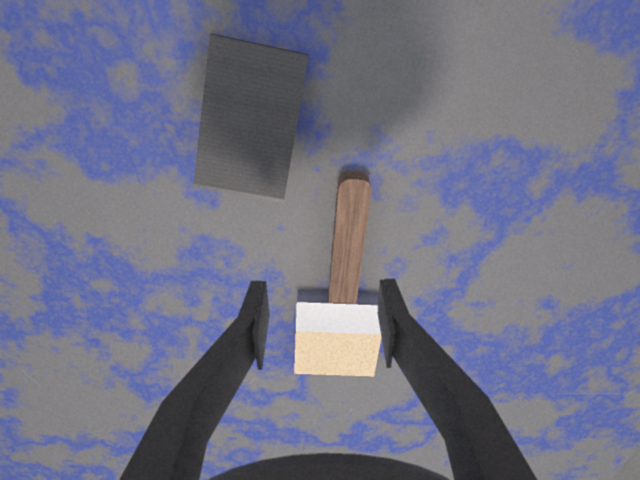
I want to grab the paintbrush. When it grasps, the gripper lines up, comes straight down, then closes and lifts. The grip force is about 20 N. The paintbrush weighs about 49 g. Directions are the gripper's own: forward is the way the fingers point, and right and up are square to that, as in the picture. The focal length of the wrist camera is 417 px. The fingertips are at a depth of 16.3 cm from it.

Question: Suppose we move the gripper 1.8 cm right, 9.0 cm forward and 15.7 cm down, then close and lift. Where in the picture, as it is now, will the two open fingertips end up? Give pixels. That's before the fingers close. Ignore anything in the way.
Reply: [319, 375] and [374, 374]

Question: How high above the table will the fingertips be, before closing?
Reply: 0.4 cm

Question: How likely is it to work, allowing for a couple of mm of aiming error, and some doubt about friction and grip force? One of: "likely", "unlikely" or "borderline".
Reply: unlikely
